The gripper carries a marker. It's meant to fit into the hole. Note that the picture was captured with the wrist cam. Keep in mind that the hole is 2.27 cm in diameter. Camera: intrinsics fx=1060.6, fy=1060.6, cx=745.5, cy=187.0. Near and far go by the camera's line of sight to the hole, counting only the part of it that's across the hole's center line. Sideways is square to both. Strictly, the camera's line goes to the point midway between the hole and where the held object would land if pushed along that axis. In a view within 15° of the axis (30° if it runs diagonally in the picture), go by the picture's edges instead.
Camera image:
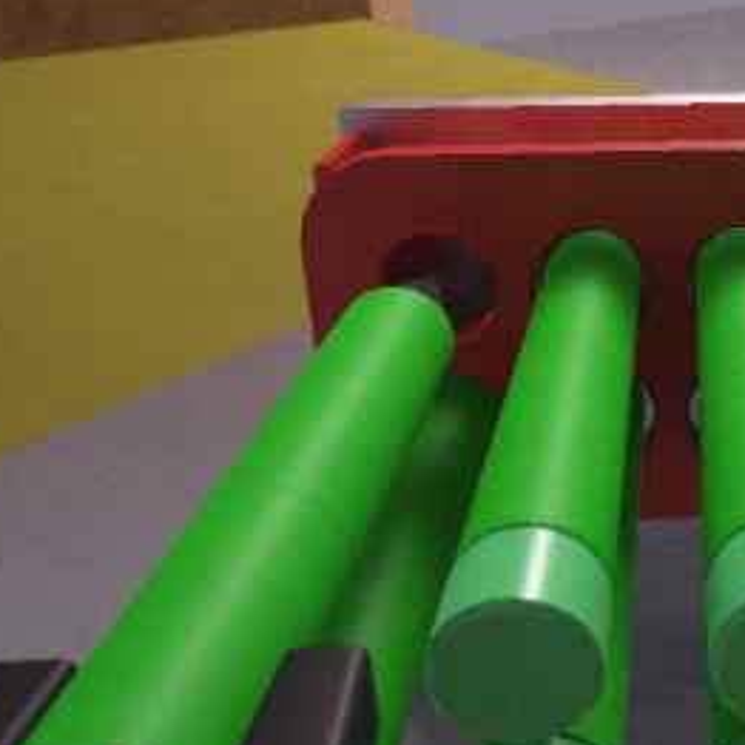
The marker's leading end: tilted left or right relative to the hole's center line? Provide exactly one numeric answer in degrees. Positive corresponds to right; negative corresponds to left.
0
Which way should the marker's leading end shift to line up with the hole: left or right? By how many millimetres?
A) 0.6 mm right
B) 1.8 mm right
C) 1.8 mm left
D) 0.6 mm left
B
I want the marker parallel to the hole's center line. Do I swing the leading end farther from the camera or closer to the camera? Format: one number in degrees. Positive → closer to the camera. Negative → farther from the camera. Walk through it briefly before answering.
Leading end at (433, 277)
50 mm back along its center line: (357, 406)
If it were straight, that would be at (357, 411)
The difference has a component of 3.9 px closer to the camera
At about 6.11 px/mm, that's 3.9 / 6.11 = 0.6 mm
Its back end leans asin(0.6 / 50) = 1° that way, so its leading end points farther from the camera
Answer: 1
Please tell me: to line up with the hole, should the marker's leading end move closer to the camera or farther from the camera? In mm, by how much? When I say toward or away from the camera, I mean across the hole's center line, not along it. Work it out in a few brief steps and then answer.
Leading end at (433, 277), hole at (437, 290)
Gap along the axis ≈ 1.9 mm
Pushed straight in, it lands at (436, 273)
Its miss has a component of 13.9 px closer to the camera
Scale that way ≈ 4.79 px/mm
Offset = 13.9 / 4.79 = 2.9 mm
Answer: 2.9 mm farther
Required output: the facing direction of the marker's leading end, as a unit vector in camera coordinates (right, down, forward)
[-0.06, -0.29, 0.95]
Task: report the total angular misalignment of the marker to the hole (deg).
1
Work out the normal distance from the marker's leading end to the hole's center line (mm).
3.4
